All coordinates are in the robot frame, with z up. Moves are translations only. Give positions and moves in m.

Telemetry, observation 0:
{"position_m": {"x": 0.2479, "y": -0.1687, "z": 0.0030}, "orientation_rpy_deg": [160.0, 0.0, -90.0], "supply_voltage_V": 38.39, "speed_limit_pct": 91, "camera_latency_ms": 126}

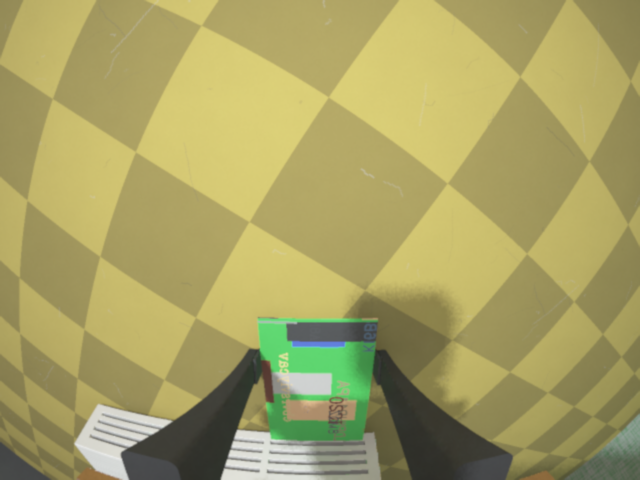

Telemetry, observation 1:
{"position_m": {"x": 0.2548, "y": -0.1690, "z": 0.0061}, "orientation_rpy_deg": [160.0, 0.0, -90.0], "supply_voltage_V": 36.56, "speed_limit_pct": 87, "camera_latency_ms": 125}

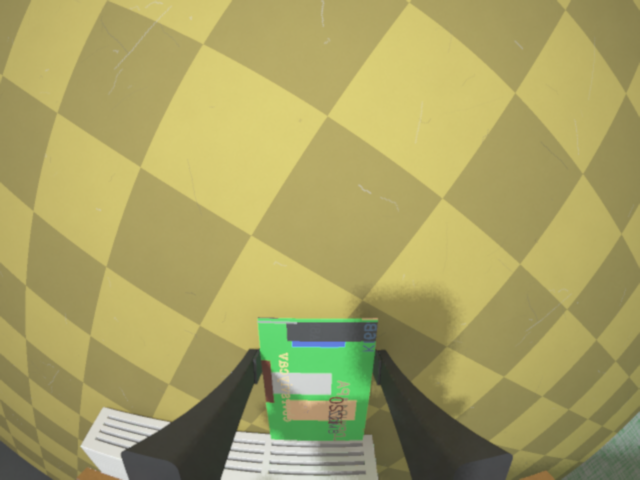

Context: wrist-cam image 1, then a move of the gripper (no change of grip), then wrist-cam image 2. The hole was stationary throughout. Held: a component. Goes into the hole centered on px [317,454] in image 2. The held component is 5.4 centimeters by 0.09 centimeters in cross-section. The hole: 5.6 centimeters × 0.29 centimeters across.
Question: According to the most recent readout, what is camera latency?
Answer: 125 ms

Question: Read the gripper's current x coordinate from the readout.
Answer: 0.2548

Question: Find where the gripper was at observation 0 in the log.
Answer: {"x": 0.2479, "y": -0.1687, "z": 0.0030}
